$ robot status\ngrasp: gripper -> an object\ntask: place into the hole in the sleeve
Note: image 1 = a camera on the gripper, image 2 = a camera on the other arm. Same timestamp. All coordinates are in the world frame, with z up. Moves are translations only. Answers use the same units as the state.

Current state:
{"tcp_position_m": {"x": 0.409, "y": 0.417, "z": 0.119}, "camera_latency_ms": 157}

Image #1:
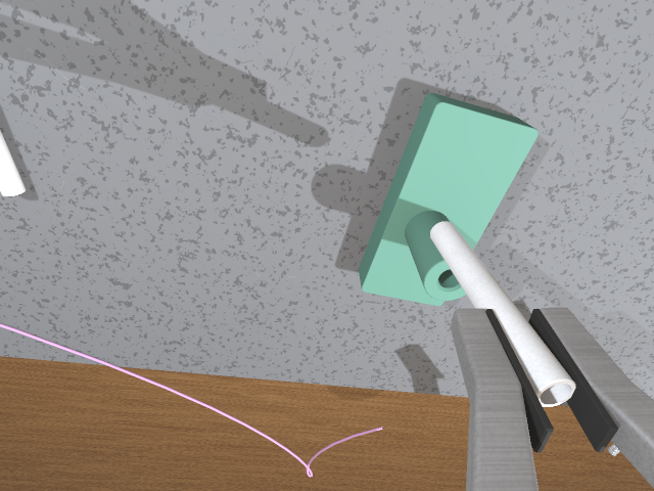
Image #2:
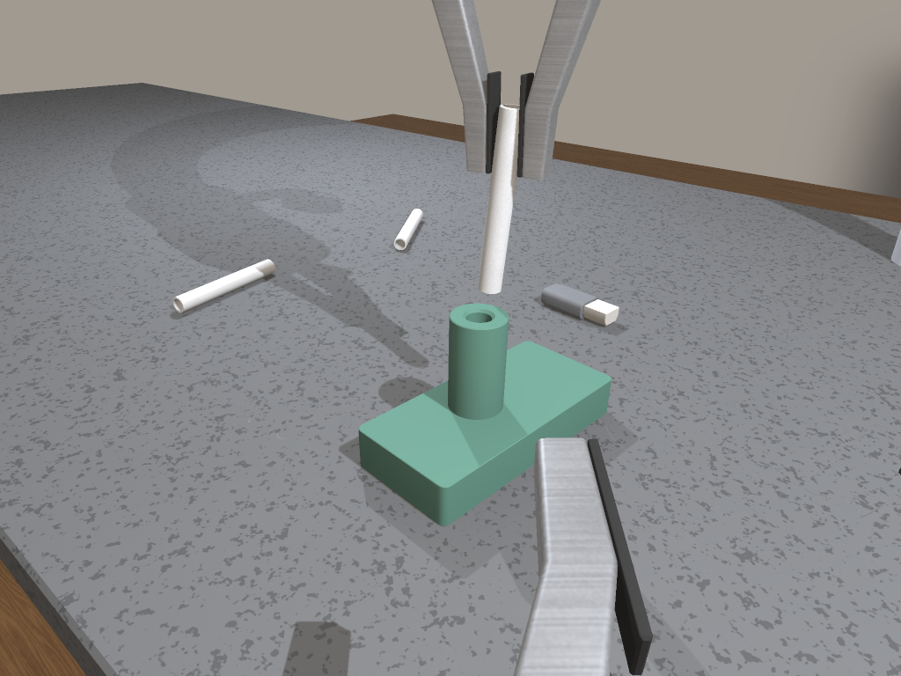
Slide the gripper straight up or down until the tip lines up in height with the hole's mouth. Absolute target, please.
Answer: {"x": 0.409, "y": 0.417, "z": 0.118}
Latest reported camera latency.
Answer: 157 ms
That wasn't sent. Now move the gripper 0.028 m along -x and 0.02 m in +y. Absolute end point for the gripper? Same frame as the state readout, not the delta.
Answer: {"x": 0.381, "y": 0.437, "z": 0.119}
